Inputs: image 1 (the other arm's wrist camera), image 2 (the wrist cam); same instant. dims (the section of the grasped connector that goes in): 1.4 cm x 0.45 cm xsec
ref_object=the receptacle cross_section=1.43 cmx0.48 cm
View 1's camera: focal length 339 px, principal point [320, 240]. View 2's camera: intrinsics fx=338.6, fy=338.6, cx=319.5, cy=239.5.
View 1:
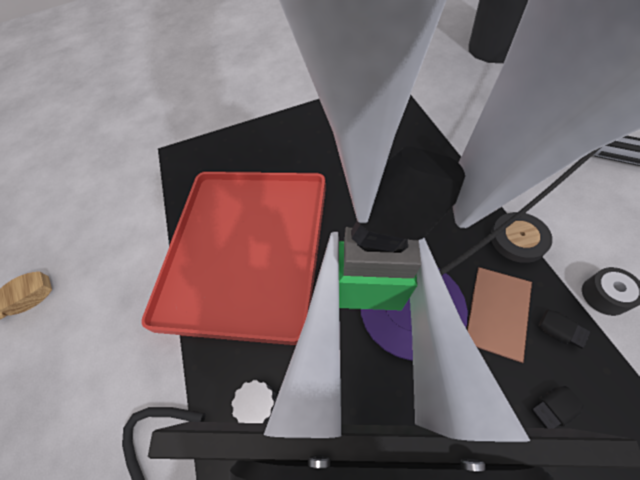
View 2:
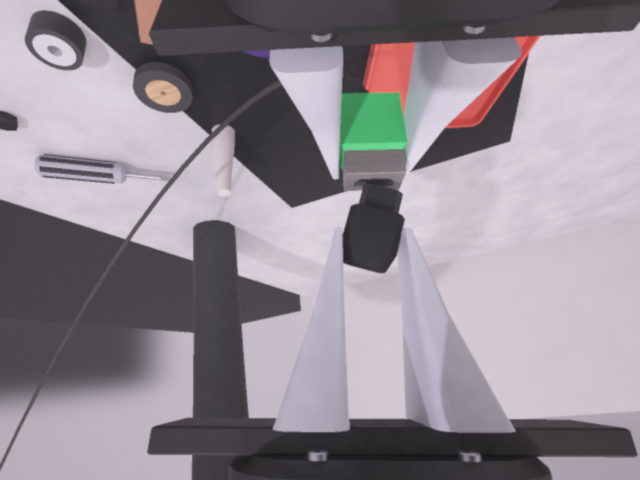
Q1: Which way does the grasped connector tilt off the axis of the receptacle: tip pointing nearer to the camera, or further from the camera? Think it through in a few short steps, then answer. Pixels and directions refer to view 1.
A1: Tip at [375, 242]
20 mm back along its center line: [412, 191]
If it were straight, that would be at [387, 197]
The difference has a component of 15.6 px further from the camera
At about 3.59 px/mm, that's 15.6 / 3.59 = 4.3 mm
Its back end leans asin(4.3 / 20) = 12° that way, so its tip points nearer to the camera
=> Nearer
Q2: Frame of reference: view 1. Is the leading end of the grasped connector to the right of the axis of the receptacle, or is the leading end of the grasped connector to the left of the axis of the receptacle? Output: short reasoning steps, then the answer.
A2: Tip at [375, 242], receptacle at [382, 244]
Gap along the axis ≈ 3.8 mm
Pushed straight in, it lands at [373, 249]
Its miss has a component of 7.6 px to the left
Scale that way ≈ 3.63 px/mm
Offset = 7.6 / 3.63 = 2.1 mm
=> Left
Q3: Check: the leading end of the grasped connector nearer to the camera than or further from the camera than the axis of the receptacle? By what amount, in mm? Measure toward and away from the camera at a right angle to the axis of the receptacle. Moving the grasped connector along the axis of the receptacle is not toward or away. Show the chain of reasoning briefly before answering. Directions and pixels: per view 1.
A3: View 1: tip at [375, 242], receptacle at [382, 244]
View 2: tip at [383, 189], receptacle at [374, 182]
Let g be the gap along the axis, d the offset away from view 1's camera, and s the offset to the right in view 1
s ≈ -2.1 mm
In view 1 it looks -0.1 mm out along the axis: 0.5 g + 0.86 d + 0.02 s = -0.1
In view 2 it looks 2.7 mm out along the axis: 0.84 g + 0.48 d - 0.25 s = 2.7
Solving: g = 3.9 mm, d = -2.4 mm
=> Nearer, 2.4 mm
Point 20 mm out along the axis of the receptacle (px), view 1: [396, 202]
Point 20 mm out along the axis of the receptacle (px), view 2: [379, 233]
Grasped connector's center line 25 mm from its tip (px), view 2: [366, 256]
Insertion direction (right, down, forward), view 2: [-0.03, -0.91, 0.40]
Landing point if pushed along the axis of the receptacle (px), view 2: [382, 179]
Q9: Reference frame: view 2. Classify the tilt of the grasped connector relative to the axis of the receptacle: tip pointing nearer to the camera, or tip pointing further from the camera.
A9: Nearer
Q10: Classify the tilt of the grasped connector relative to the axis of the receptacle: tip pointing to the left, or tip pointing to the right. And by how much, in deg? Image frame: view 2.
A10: Right, 19 deg
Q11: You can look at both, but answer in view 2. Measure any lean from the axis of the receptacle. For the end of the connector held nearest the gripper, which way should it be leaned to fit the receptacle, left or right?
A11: right
